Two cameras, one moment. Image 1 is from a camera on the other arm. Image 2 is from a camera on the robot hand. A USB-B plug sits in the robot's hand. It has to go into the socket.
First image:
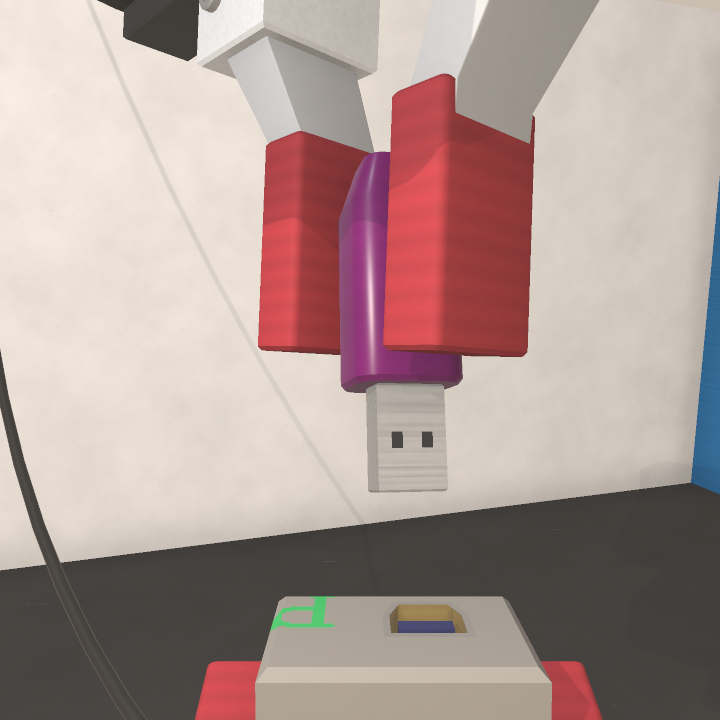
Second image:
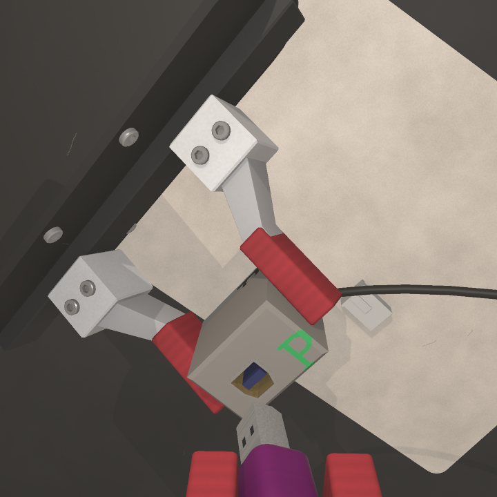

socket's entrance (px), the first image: [426, 618]
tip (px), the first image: [403, 491]
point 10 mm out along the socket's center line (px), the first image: [426, 533]
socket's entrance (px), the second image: [254, 381]
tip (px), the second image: [259, 417]
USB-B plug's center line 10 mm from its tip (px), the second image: [267, 458]
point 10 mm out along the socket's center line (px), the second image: [252, 409]
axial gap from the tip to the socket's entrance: 14.8 mm
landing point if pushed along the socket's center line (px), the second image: [261, 375]
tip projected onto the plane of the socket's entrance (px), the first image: [403, 617]
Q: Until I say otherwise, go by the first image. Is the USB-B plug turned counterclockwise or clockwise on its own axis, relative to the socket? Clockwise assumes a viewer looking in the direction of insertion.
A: counterclockwise
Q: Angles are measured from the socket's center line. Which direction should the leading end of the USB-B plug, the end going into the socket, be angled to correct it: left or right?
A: left
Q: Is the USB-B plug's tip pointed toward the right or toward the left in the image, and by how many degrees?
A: Toward the right, 2°
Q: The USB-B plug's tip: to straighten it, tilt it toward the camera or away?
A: Away, by 13°.
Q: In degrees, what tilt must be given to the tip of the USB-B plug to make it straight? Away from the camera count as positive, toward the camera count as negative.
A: +13°
